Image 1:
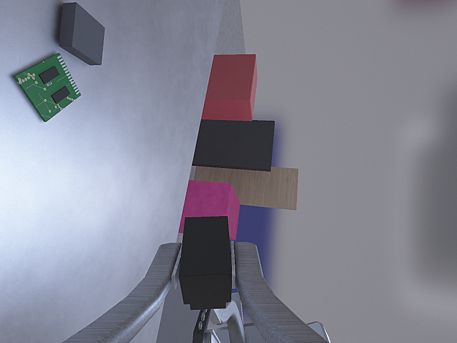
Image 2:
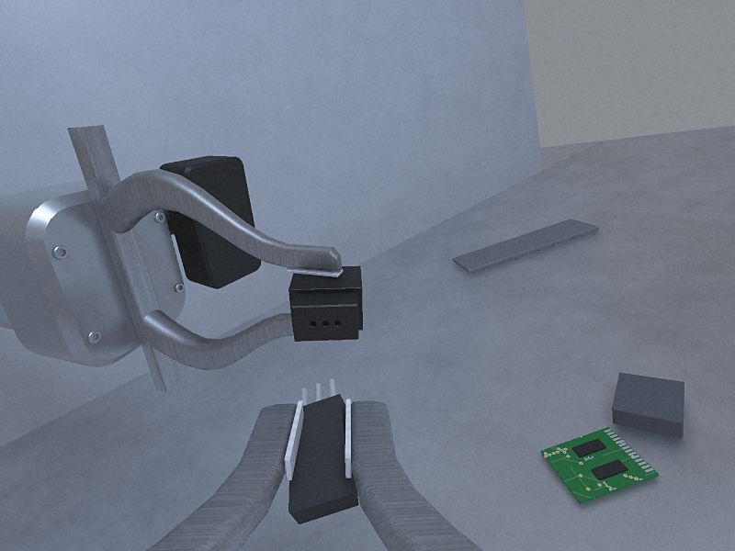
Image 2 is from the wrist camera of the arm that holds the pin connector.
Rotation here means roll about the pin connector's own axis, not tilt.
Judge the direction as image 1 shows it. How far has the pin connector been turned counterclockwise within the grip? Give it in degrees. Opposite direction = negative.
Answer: -17
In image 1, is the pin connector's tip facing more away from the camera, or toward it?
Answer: Toward
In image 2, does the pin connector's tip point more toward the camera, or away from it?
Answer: Away
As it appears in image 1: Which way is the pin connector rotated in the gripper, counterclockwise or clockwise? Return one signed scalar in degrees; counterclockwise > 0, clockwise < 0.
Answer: -17
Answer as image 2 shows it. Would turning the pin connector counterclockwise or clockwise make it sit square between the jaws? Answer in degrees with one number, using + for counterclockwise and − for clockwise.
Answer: -17
